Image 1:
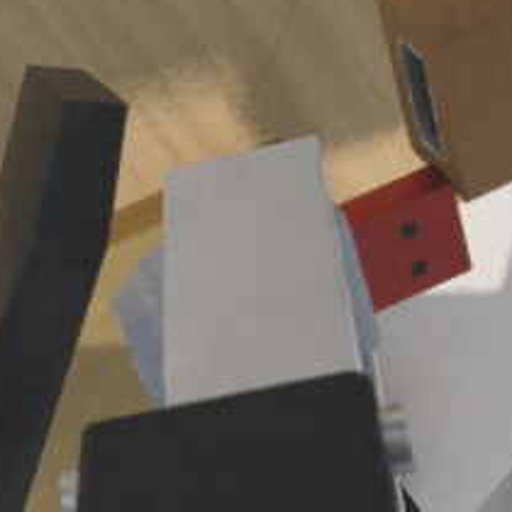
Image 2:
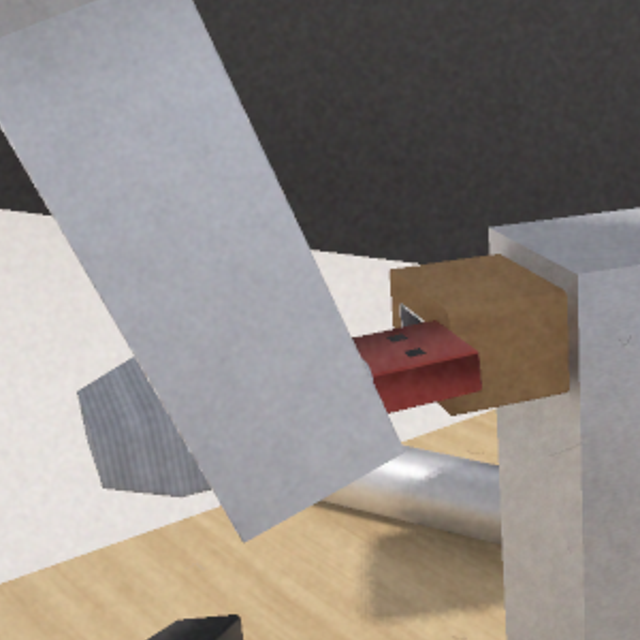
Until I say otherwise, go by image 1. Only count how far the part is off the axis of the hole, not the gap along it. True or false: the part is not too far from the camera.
False
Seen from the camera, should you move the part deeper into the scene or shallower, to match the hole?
Shallower
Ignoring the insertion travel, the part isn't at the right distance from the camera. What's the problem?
It's too far from the camera.
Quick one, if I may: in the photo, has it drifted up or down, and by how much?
Down, 12.2 mm
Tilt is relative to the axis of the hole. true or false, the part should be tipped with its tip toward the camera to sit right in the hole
false
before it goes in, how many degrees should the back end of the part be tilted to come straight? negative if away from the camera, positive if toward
+2°
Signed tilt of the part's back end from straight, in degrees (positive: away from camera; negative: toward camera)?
+2°
